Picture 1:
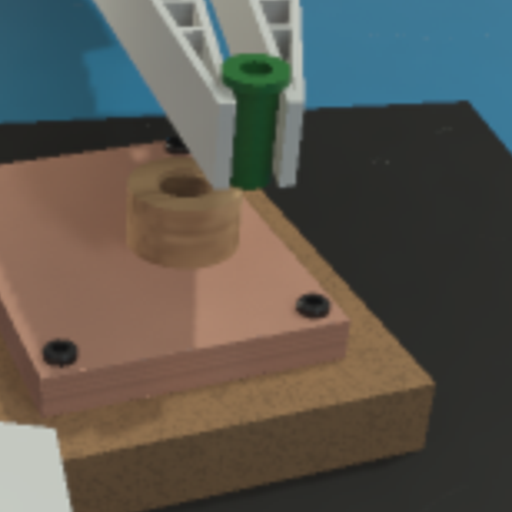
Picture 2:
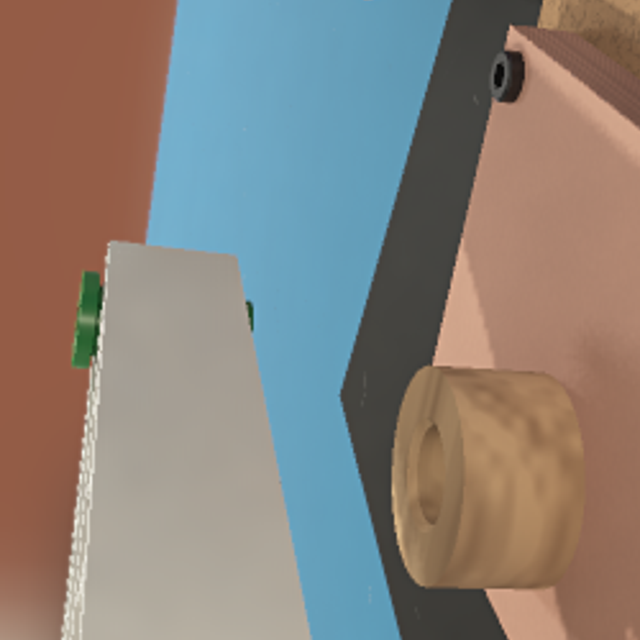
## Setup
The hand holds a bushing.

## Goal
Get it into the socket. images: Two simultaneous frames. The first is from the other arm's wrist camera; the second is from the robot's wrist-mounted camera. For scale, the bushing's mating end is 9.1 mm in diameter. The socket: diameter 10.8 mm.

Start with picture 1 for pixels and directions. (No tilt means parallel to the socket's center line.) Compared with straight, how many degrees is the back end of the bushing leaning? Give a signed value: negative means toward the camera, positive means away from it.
-3.2°
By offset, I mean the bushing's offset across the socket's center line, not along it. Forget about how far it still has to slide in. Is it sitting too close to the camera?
Yes
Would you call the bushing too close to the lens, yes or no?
Yes
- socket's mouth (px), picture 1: (185, 183)
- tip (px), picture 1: (246, 177)
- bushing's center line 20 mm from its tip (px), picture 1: (255, 77)
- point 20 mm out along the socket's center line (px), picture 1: (189, 93)
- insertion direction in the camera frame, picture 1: [-0.01, 0.82, 0.58]
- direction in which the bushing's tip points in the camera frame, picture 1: [-0.01, 0.78, 0.62]
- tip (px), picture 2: (246, 336)
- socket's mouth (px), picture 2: (425, 474)
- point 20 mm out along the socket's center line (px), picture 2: (250, 466)
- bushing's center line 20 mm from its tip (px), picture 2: (91, 320)
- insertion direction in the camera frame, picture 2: [0.97, 0.09, 0.22]
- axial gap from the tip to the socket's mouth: 16.0 mm
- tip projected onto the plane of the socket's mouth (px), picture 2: (365, 344)
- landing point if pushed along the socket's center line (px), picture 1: (240, 253)
